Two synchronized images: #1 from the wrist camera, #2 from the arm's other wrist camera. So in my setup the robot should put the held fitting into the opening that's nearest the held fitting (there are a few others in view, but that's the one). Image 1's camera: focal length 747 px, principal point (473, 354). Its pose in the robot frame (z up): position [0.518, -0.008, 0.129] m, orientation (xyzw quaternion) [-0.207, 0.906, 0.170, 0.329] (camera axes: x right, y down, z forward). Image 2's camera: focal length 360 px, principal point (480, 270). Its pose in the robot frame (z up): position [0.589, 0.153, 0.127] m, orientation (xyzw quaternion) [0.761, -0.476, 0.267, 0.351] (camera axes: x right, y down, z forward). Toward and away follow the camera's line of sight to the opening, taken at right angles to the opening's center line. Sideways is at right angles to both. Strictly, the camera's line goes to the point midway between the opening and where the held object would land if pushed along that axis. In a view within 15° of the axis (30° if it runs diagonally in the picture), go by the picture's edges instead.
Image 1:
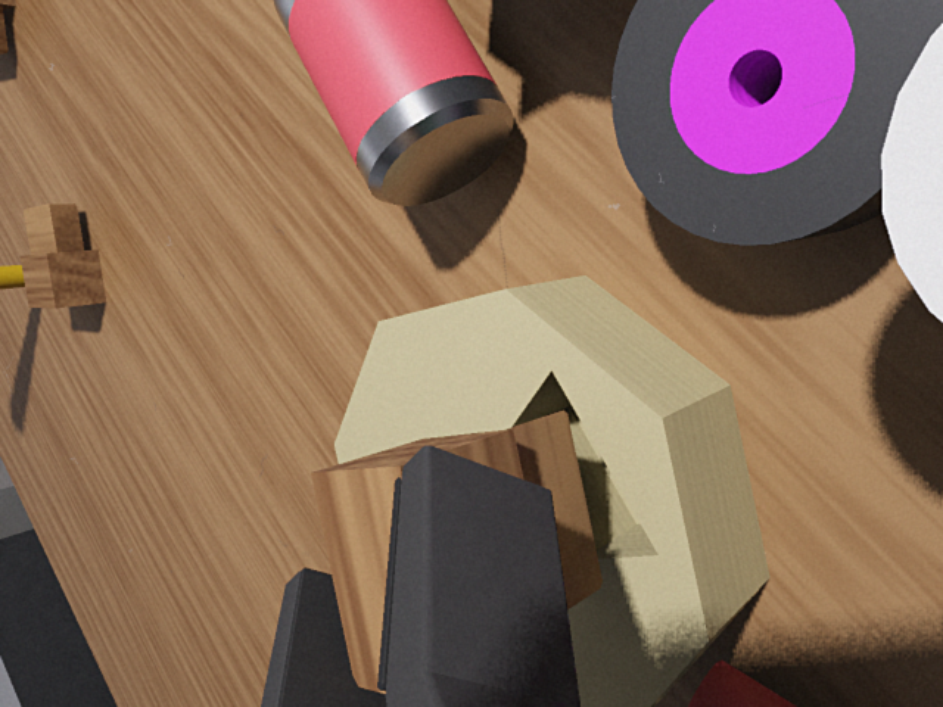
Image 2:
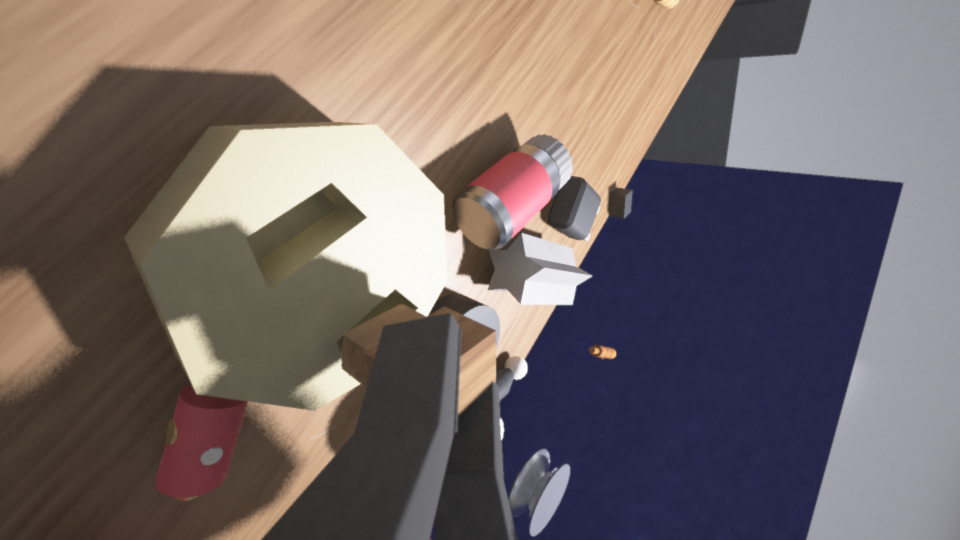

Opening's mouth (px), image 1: (573, 477)
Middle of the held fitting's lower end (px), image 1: (559, 497)
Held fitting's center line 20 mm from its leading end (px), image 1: (482, 533)
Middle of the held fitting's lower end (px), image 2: (375, 331)
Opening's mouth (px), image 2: (377, 327)
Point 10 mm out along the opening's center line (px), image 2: (393, 338)
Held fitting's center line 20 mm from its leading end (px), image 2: (413, 354)
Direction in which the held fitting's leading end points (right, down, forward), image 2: [-0.76, -0.27, 0.59]
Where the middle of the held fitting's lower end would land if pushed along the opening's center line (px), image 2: (370, 327)
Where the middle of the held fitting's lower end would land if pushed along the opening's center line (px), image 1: (570, 491)
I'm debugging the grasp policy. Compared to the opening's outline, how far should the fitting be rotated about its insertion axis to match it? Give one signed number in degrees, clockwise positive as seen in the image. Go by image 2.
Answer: -21°
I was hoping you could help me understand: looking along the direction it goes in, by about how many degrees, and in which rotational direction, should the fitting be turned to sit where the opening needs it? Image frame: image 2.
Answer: 21° counterclockwise
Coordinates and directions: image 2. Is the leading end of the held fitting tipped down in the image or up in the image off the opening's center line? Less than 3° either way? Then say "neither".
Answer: neither
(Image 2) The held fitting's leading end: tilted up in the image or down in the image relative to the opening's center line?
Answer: Down
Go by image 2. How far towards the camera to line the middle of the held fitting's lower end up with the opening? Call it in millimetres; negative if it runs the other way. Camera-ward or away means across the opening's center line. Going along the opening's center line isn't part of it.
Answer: -2.6
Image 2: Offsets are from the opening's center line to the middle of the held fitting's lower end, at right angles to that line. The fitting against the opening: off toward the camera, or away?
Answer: toward the camera
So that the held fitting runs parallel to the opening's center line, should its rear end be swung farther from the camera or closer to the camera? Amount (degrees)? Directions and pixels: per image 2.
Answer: 1° closer
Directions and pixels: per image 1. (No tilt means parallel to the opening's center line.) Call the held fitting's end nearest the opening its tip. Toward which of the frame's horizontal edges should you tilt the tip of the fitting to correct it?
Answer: Toward the top edge
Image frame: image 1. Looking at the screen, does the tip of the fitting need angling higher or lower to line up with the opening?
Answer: Higher
